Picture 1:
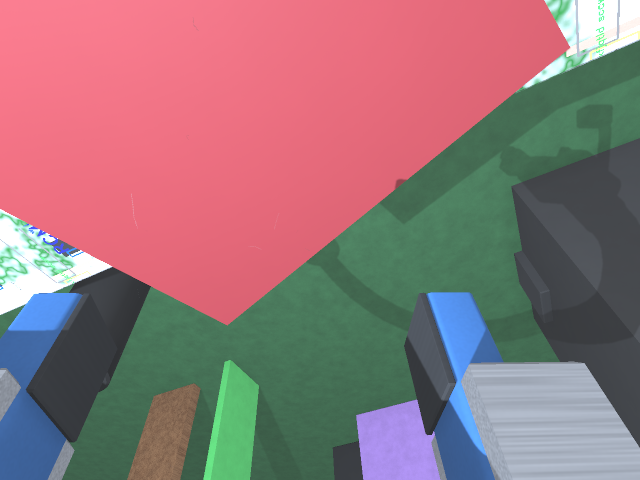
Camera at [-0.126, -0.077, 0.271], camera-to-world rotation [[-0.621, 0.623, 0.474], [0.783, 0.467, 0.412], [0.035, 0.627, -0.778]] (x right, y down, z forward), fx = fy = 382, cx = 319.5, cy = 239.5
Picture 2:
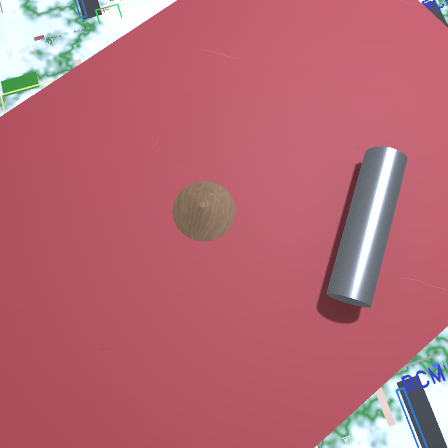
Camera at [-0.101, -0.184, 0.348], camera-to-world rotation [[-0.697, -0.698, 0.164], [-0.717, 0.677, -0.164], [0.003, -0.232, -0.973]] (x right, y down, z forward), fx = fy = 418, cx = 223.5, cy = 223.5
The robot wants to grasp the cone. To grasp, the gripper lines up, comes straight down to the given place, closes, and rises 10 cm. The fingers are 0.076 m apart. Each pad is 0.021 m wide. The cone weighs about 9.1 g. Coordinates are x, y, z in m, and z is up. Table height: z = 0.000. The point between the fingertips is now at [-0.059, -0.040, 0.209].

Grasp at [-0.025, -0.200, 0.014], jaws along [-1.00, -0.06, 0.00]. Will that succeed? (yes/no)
no

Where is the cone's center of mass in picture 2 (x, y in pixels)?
[203, 209]
